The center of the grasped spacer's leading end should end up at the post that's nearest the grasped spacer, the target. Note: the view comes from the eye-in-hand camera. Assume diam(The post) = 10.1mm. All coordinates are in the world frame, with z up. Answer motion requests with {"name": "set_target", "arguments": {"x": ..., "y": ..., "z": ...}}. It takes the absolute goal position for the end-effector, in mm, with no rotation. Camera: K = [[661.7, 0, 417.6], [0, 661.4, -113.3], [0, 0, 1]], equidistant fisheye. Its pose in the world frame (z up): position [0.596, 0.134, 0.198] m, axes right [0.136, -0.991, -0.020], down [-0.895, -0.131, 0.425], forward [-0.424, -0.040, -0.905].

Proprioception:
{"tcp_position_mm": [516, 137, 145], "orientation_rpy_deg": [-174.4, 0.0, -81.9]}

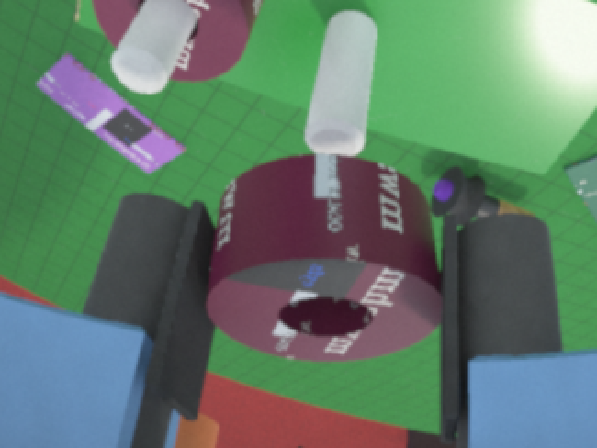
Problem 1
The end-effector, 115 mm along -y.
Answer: {"name": "set_target", "arguments": {"x": 516, "y": 22, "z": 145}}
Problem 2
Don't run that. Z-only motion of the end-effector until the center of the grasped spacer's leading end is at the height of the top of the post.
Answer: {"name": "set_target", "arguments": {"x": 516, "y": 137, "z": 128}}
